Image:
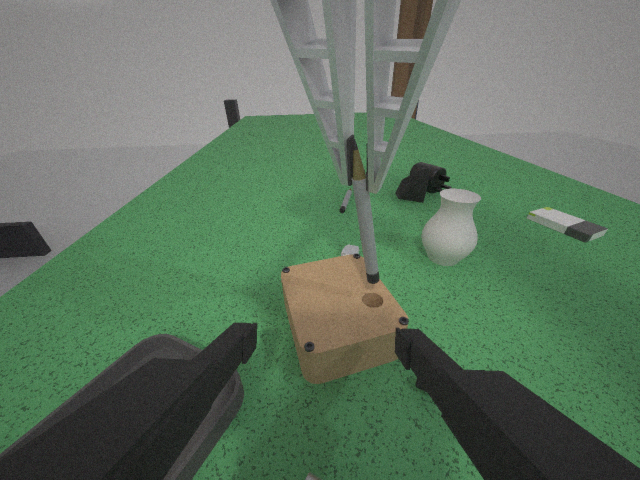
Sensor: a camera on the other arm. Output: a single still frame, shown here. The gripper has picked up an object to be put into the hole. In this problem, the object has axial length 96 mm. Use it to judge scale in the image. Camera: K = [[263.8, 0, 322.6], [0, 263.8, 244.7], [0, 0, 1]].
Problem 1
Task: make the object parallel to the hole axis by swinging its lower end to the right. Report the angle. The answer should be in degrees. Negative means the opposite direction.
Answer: -10
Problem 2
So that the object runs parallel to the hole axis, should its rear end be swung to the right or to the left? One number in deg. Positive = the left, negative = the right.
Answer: -10
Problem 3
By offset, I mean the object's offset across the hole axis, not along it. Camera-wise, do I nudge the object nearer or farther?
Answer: farther
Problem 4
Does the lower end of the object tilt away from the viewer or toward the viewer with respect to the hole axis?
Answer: away
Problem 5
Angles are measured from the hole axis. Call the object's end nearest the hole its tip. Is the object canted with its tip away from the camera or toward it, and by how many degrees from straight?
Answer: Tip away from the camera, 5°
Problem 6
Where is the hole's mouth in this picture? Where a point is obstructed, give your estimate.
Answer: (372, 299)
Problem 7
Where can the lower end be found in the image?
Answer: (373, 280)
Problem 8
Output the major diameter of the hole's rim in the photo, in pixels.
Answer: 21 px
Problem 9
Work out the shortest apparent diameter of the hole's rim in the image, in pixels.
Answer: 15 px
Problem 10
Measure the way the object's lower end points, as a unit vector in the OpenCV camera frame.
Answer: [0.21, 0.80, 0.56]
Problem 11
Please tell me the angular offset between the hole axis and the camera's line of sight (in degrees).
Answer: 46°
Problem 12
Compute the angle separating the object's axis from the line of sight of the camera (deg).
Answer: 46°
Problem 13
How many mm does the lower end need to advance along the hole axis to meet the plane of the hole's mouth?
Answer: 19.8 mm
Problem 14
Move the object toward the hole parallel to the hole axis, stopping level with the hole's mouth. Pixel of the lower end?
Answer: (371, 301)
